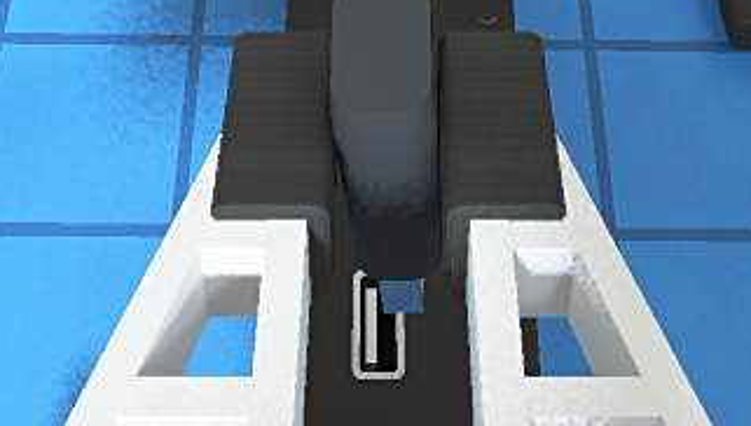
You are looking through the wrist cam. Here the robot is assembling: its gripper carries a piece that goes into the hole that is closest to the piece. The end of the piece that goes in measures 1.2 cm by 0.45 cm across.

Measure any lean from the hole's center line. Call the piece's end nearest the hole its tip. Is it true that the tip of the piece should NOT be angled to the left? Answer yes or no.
no
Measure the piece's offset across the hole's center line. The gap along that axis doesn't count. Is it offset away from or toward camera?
Toward
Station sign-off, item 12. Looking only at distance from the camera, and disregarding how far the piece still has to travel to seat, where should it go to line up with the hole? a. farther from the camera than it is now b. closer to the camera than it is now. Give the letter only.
a
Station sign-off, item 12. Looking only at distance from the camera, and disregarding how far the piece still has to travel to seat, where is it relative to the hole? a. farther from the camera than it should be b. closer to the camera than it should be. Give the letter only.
b
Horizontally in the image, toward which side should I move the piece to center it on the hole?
The left.
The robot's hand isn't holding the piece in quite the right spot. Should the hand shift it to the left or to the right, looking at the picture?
It should shift it to the left.
